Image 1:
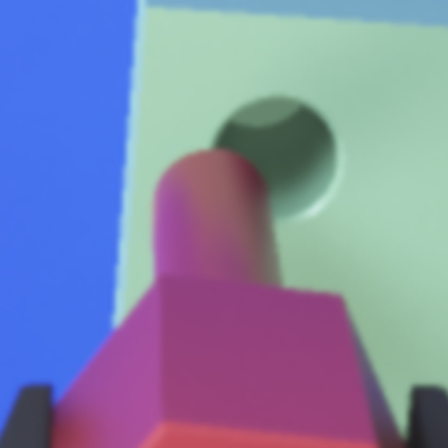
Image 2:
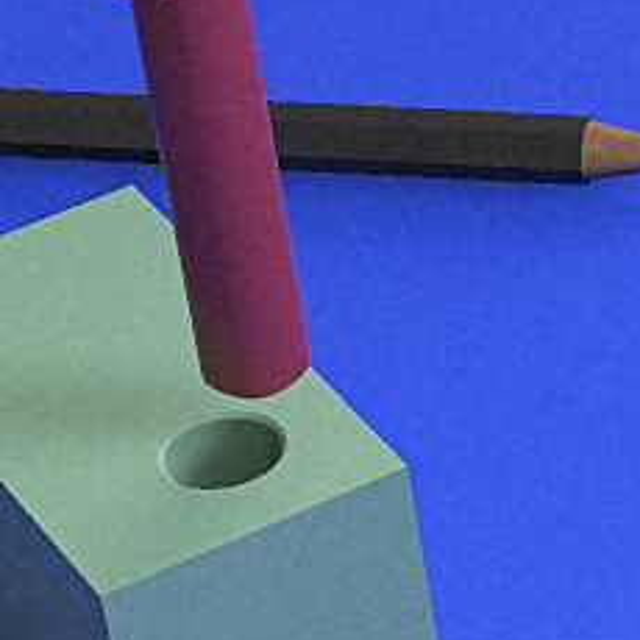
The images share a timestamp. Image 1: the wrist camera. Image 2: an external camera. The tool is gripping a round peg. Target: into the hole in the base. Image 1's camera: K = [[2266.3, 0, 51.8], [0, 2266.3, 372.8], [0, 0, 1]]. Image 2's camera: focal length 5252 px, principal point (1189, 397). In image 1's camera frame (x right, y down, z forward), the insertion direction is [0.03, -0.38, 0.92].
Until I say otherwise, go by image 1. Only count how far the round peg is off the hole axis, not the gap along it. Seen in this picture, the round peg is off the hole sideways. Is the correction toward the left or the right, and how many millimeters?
Toward the right, 7 mm

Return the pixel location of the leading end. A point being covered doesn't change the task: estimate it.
(210, 200)

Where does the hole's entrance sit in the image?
(276, 161)

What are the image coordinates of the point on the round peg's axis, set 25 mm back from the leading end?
(218, 290)

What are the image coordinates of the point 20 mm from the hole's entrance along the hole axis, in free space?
(289, 226)

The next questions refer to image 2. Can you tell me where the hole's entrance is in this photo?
(222, 449)

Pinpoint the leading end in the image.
(258, 375)

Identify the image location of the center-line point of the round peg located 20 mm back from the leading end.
(229, 218)

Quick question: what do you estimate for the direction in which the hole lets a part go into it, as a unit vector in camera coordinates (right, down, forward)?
[0.05, 0.80, 0.60]

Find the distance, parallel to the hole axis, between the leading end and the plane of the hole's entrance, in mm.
5 mm

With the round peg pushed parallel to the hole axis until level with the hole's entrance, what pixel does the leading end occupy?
(265, 413)

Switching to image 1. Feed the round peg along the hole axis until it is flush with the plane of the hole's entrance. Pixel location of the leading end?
(208, 184)
